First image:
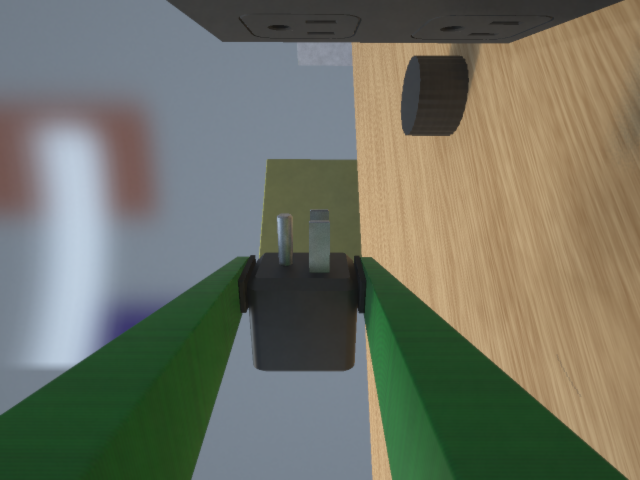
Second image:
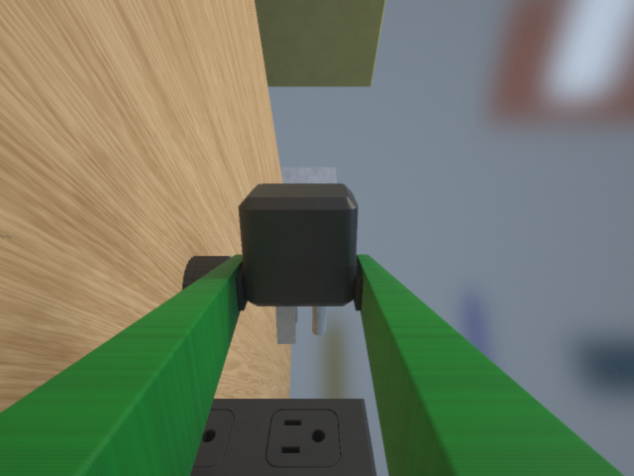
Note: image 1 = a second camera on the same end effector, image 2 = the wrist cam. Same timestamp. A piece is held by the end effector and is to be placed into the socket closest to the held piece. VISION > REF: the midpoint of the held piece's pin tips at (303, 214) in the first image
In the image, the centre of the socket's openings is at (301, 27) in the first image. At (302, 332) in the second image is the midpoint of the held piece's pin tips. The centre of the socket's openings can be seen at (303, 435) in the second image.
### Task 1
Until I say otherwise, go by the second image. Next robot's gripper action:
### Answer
It's lined up and straight, so push it straight in.
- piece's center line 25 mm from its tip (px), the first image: (304, 285)
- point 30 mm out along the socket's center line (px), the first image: (303, 145)
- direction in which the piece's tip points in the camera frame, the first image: [0.00, -0.94, -0.35]
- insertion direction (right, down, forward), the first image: [0.01, -0.94, -0.35]
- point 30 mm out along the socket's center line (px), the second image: (302, 378)
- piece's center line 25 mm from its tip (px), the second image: (301, 269)
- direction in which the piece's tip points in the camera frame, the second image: [0.00, 0.94, 0.34]
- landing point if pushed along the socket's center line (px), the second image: (304, 436)
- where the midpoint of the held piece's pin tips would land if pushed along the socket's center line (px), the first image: (301, 27)
